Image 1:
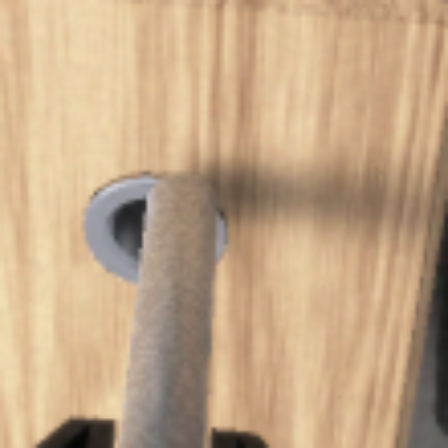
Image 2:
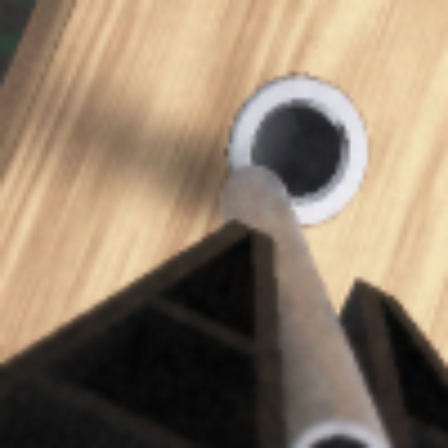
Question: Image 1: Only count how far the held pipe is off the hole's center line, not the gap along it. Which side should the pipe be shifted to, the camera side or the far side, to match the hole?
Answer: The far side, 7 mm.
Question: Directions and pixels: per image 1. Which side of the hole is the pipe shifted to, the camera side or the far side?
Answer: The camera side, 7 mm.
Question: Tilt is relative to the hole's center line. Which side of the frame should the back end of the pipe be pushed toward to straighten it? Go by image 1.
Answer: Left
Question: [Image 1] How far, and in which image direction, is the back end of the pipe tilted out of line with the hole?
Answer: 3° to the right
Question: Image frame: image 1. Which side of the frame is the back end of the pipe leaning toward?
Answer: Right
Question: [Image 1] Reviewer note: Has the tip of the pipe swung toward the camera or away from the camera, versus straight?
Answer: The tip has swung 7° away from the camera.
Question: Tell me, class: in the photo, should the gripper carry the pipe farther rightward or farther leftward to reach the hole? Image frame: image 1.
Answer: It should carry it farther leftward.
